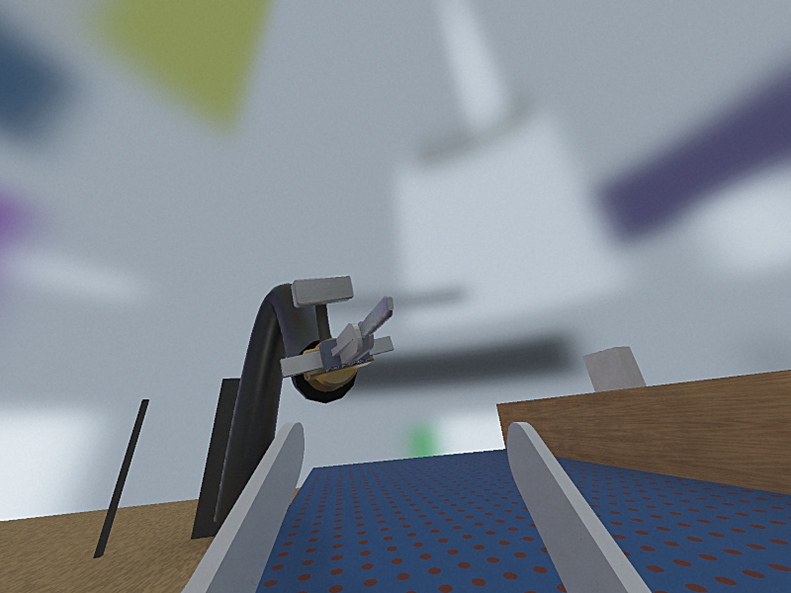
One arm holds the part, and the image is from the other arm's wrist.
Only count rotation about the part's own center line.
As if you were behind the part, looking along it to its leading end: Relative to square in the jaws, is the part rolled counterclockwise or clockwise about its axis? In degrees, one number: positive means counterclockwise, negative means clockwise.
15
